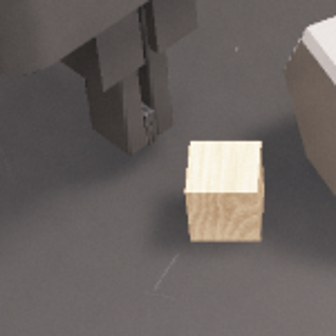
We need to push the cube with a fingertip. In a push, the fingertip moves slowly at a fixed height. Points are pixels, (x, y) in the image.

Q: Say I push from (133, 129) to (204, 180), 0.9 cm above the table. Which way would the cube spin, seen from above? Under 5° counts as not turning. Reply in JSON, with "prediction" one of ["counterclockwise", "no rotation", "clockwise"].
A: {"prediction": "no rotation"}

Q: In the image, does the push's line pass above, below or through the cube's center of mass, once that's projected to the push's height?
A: Through it
